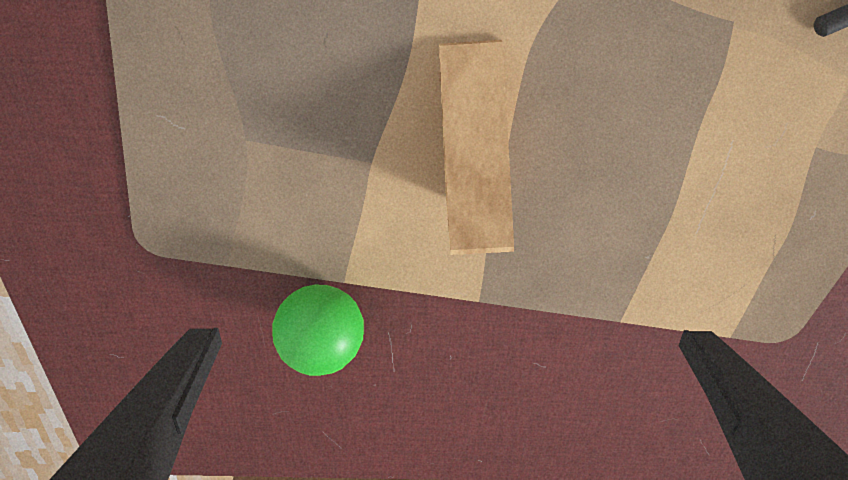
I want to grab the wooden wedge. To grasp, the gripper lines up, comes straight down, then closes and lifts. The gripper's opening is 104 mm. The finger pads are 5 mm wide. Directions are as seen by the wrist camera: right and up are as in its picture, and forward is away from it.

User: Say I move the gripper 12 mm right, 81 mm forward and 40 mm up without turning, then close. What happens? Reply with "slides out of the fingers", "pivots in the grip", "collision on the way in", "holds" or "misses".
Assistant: holds

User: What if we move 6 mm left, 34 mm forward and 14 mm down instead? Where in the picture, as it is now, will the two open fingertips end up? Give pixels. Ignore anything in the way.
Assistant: (244, 362) and (606, 364)

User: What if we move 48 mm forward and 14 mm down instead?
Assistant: (277, 352) and (609, 354)

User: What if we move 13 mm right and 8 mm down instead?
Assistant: (278, 368) and (737, 370)

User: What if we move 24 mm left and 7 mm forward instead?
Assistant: (129, 329) and (565, 332)

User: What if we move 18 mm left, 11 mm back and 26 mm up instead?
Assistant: (114, 215) and (619, 219)

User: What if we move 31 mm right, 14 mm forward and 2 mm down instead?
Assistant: (363, 333) and (777, 335)

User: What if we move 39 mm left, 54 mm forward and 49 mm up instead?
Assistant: (161, 153) and (484, 155)
